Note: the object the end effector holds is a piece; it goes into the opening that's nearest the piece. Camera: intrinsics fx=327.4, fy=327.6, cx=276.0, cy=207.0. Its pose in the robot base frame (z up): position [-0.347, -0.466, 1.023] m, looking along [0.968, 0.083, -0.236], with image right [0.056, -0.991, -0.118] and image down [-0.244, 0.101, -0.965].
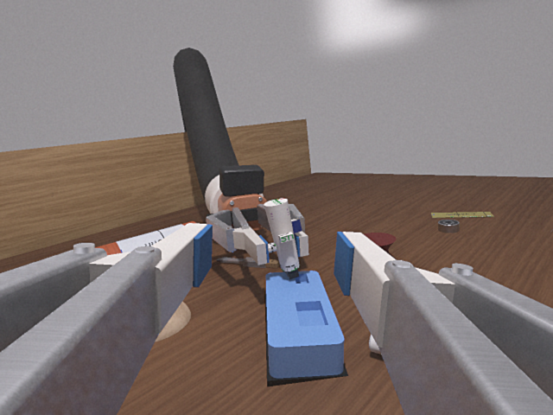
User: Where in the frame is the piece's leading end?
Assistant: (292, 274)
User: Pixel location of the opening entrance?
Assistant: (301, 278)
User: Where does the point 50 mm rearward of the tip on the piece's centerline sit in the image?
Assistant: (279, 219)
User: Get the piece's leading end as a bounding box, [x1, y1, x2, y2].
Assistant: [285, 270, 299, 279]
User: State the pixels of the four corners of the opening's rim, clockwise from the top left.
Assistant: (293, 274), (306, 273), (309, 282), (296, 283)
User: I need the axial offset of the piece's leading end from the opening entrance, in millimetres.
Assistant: 3 mm
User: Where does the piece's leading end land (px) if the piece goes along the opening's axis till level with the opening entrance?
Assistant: (292, 277)
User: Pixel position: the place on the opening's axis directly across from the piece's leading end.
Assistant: (301, 275)
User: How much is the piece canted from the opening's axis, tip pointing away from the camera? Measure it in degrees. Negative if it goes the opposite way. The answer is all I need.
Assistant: 1
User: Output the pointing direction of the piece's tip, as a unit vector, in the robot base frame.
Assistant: [0.00, -0.10, -1.00]
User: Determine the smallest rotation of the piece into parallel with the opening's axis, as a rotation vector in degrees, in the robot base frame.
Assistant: [11, 1, 0]
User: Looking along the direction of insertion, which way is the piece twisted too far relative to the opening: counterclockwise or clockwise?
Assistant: counterclockwise
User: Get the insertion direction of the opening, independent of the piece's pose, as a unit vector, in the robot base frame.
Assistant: [-0.01, 0.09, -1.00]
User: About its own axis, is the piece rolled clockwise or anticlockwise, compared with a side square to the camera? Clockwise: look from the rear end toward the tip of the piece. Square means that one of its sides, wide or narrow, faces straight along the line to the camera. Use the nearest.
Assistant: Anticlockwise
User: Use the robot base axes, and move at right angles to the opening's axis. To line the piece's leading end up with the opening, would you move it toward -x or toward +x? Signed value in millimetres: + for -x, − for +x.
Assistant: 1
